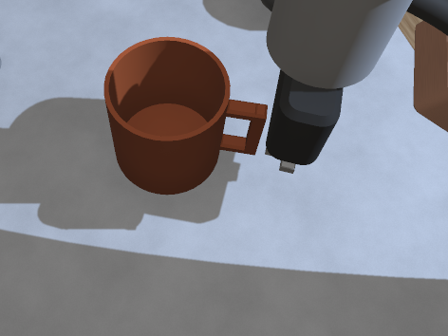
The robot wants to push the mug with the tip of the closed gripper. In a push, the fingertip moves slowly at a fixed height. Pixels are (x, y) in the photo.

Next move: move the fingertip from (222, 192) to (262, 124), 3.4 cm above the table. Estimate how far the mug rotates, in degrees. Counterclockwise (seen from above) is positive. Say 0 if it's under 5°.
33

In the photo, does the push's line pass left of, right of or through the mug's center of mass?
Right of it

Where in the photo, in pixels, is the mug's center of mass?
(174, 124)

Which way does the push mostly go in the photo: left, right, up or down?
up
